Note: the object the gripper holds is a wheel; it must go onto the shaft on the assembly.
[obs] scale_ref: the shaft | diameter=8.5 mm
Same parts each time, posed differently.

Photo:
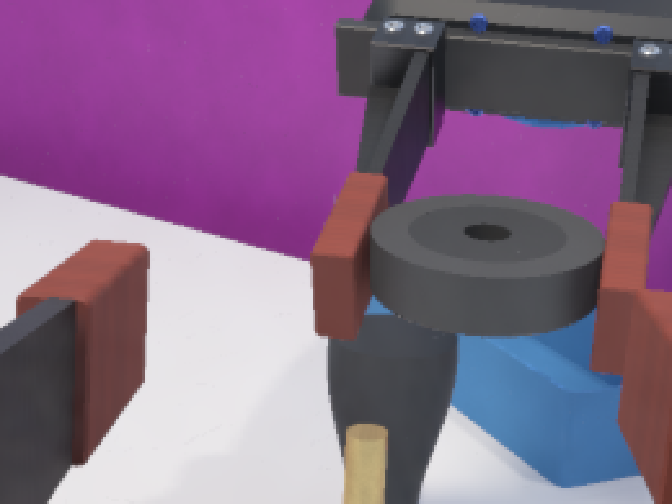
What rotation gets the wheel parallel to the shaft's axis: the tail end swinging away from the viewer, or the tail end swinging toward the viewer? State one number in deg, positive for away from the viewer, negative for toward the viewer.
6
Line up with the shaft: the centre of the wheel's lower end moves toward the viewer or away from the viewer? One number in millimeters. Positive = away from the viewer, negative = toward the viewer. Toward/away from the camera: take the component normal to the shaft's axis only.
-24
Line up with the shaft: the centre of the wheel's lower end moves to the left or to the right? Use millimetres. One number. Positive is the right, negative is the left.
-22
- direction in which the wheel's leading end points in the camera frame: [-0.05, 0.91, 0.40]

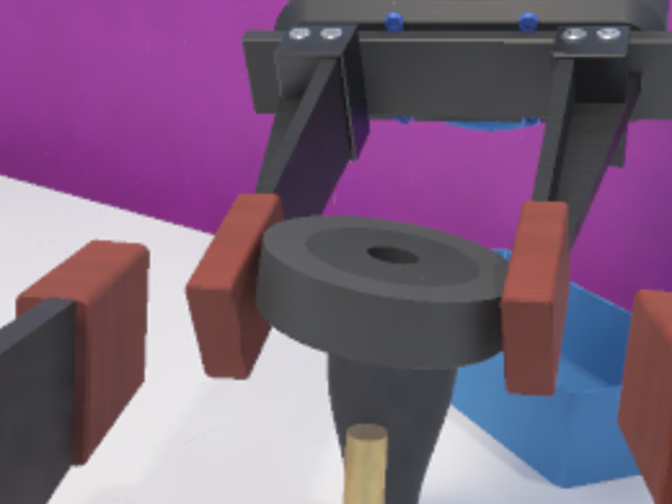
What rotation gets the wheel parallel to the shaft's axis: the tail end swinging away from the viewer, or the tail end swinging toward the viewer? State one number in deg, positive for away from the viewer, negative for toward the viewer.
1
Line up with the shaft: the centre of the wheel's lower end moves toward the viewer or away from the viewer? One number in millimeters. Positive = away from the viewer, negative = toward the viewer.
3
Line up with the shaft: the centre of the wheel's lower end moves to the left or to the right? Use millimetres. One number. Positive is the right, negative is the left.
-2
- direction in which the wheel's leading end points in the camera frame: [-0.17, 0.93, 0.32]

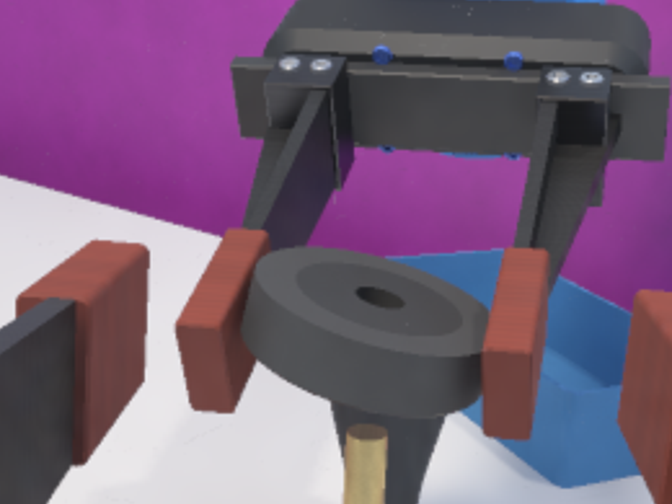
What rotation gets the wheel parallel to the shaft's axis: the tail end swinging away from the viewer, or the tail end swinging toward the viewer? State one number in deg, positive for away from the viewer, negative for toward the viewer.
3
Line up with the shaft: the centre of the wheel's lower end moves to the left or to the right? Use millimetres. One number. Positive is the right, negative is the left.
2
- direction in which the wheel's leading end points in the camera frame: [-0.28, 0.90, 0.33]

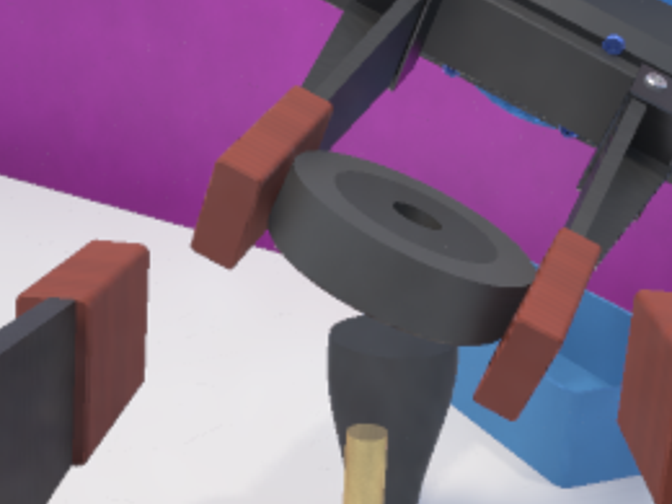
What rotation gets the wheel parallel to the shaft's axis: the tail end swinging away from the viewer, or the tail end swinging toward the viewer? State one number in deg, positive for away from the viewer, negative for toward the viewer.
4
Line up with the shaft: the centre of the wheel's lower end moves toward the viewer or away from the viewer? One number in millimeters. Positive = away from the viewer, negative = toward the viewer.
6
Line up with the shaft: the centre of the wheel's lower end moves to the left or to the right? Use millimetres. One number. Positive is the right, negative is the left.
-2
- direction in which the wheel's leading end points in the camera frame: [-0.44, 0.84, 0.32]

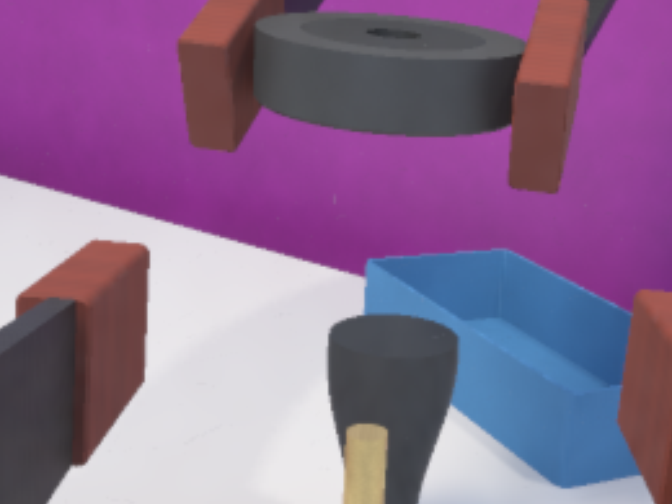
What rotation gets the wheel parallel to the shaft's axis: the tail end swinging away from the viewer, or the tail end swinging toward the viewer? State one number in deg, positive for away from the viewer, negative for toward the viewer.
3
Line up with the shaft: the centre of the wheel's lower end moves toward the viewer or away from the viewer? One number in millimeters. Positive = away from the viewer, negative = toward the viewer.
2
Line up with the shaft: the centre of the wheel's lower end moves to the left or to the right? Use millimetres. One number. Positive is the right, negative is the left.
0
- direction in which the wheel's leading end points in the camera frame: [-0.09, 0.93, 0.36]

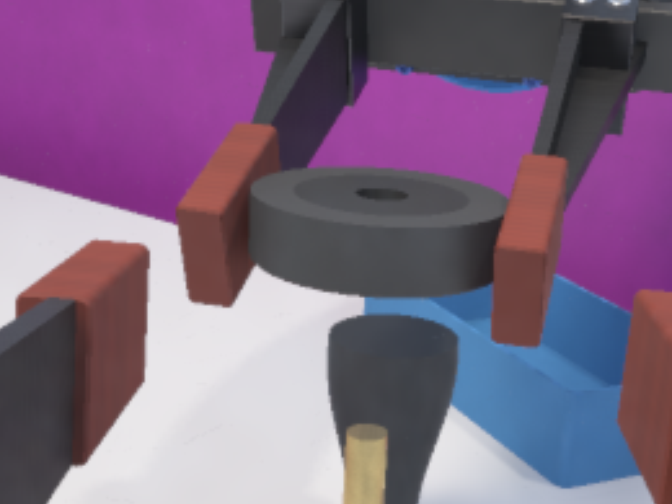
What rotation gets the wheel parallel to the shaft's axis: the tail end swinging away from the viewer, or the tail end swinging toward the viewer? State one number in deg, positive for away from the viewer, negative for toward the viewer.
0
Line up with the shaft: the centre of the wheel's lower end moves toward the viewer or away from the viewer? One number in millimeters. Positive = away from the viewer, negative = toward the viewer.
0
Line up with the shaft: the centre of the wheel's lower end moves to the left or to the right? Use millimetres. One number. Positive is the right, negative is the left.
0
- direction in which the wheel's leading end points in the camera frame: [-0.08, 0.95, 0.31]

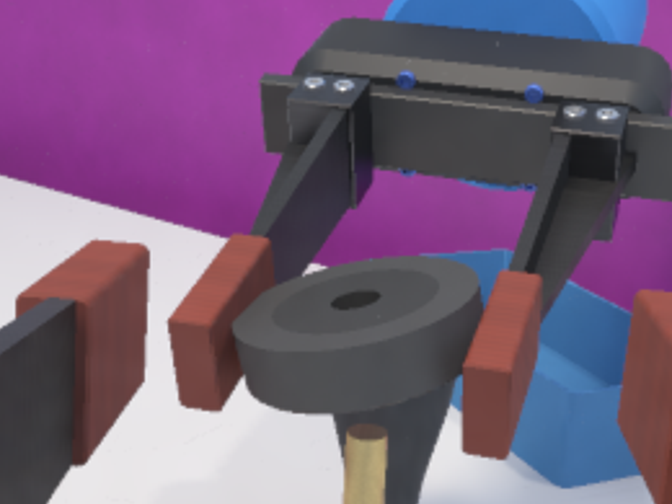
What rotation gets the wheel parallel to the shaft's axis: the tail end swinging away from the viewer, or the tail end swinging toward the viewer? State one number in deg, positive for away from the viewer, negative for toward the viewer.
2
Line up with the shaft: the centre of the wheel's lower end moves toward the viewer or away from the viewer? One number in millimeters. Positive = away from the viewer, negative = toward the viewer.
-3
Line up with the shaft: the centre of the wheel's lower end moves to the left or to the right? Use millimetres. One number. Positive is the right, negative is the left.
1
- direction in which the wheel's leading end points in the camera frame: [0.16, 0.92, 0.35]

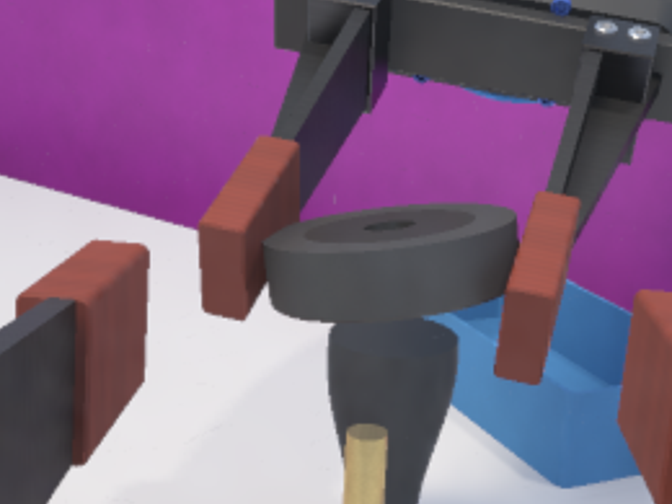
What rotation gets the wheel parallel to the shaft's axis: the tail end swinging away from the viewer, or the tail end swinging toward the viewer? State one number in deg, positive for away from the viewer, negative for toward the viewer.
-5
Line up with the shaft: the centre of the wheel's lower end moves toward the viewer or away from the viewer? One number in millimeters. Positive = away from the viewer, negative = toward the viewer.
-2
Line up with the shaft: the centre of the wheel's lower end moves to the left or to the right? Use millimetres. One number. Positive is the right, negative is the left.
-4
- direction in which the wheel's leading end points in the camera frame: [0.10, 0.97, 0.23]
